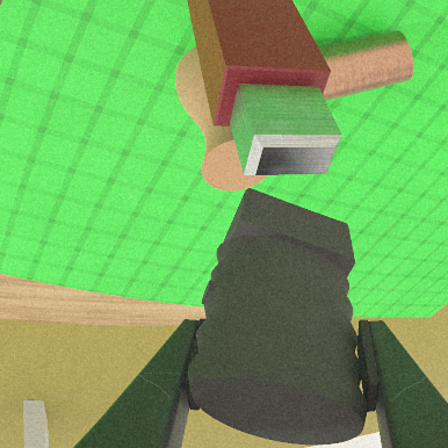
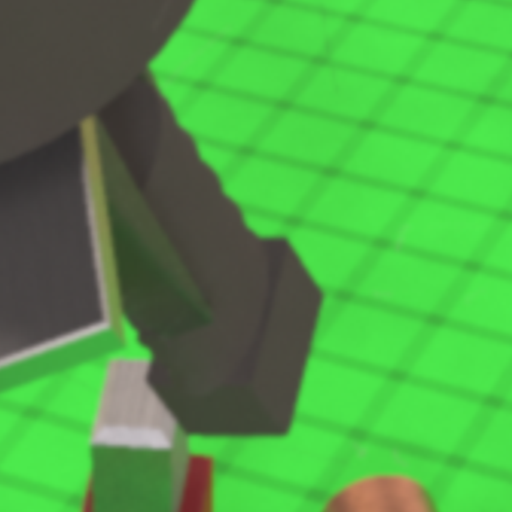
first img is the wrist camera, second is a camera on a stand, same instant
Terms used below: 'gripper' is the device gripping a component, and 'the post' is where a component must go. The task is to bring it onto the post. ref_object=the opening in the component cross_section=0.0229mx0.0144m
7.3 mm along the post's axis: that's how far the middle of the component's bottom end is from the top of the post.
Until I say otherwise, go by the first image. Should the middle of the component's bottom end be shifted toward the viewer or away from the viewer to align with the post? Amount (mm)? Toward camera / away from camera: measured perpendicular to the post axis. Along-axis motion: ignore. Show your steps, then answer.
The first image: leading end at (285,235), post at (295,161)
The second image: leading end at (255,363), post at (139,393)
Let g be the gap along the axis, d the offset away from the first image's camera, and s the offset to the right in the first image
s ≈ -7.9 mm
In the first image it looks 16.2 mm out along the axis: 0.75 g + 0.66 d + 0.03 s = 16.2
In the second image it looks 18.2 mm across the axis (right is positive): 0.96 d - 0.29 s = 18.2
Solving: g = 7.3 mm, d = 16.6 mm
Final answer: toward, 16.6 mm
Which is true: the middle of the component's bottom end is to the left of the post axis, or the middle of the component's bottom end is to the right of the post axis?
left
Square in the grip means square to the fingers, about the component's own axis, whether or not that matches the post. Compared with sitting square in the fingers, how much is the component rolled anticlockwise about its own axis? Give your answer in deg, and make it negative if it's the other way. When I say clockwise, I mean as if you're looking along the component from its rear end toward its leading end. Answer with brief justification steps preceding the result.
Across its leading end, its midline runs from (233,216) to (334,253)
Square in the fingers, that would run from (230,235) to (339,235)
So it's rolled about 23° clockwise
Final answer: -23
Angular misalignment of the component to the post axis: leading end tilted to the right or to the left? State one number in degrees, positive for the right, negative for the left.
9
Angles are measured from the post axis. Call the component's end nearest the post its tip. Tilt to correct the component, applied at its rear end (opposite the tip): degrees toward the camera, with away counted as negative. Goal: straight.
-27°
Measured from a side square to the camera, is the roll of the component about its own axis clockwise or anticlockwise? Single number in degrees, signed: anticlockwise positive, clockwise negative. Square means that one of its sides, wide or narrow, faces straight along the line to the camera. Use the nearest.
-21
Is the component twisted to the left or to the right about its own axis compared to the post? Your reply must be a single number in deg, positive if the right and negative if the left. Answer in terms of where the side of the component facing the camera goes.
11
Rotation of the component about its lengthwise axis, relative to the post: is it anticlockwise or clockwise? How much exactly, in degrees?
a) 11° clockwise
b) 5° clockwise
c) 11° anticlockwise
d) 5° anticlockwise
a
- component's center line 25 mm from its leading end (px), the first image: (283,297)
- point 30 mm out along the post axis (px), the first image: (336,269)
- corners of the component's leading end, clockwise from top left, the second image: (222,292), (326,291), (289,439), (183,437)
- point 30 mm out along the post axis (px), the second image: (134,238)
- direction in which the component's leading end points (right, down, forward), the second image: [0.41, 0.53, 0.74]
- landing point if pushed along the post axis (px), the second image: (255,400)
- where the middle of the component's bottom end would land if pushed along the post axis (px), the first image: (277,213)
